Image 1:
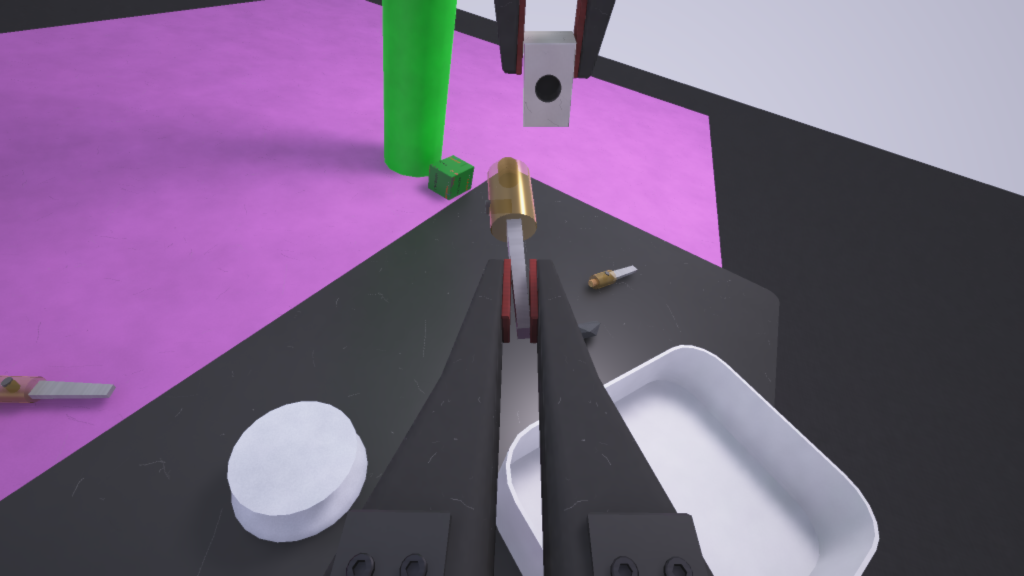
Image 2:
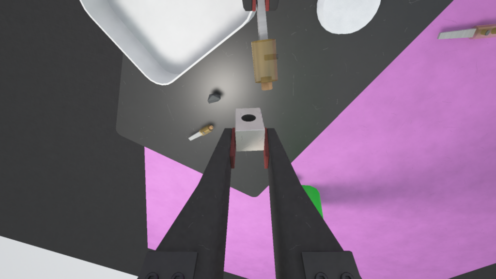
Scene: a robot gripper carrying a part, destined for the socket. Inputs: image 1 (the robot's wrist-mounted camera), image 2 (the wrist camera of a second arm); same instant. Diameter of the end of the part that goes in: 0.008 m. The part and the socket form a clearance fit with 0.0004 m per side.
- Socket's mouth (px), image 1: (548, 88)
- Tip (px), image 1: (507, 164)
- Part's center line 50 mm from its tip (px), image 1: (517, 270)
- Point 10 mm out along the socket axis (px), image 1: (549, 99)
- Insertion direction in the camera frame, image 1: [0.01, -0.71, 0.71]
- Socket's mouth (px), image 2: (248, 117)
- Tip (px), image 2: (267, 89)
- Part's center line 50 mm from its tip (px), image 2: (261, 10)
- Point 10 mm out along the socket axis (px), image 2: (248, 104)
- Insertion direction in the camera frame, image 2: [0.01, 0.81, 0.59]
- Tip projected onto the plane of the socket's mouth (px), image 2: (266, 100)
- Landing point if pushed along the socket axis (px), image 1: (508, 153)
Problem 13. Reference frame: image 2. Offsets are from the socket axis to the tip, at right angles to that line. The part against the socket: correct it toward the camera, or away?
toward the camera
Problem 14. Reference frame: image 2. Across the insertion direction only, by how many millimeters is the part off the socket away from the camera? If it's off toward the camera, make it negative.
+26.6 mm
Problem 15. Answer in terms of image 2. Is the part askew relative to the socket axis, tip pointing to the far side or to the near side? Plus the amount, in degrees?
Near side, 14°
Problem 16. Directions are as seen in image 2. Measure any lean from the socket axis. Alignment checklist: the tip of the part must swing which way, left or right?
left
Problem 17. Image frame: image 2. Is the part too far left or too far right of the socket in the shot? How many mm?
Right, 12.5 mm
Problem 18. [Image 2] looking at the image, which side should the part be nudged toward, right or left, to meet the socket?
left
